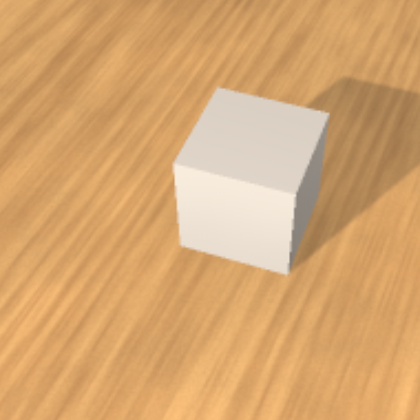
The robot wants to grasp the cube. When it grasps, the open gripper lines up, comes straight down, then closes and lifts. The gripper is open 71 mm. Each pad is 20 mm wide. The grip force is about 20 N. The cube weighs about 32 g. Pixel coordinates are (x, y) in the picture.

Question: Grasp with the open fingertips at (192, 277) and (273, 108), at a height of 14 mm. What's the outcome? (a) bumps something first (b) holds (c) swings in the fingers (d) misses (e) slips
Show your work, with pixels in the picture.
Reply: Way in: clear.
The fingers overlap it by 19 mm from their tips.
Width at the pads: 32 mm
Once gripped, the pads press on it head-on.
Weight: about 32 g
Center of mass: (252, 181), 5 mm horizontally from the middle of where it's gripped
The pads can hold that.
Answer: b
